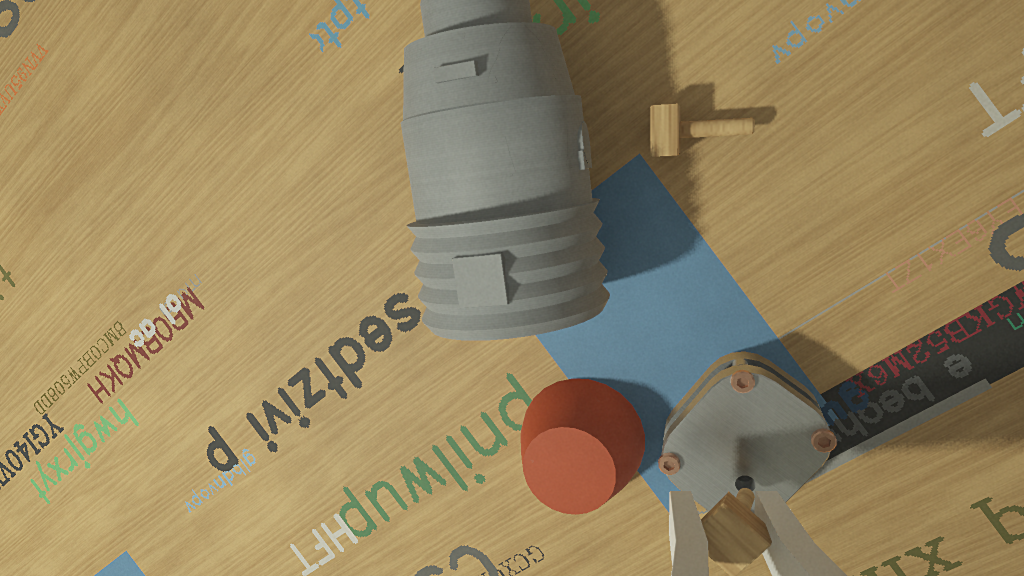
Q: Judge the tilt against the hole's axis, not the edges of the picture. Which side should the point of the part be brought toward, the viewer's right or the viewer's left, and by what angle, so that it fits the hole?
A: The viewer's left, 12°
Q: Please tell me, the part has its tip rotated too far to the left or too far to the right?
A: Too far to the right.
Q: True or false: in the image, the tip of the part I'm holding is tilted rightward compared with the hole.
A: True
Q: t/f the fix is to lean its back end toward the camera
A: false
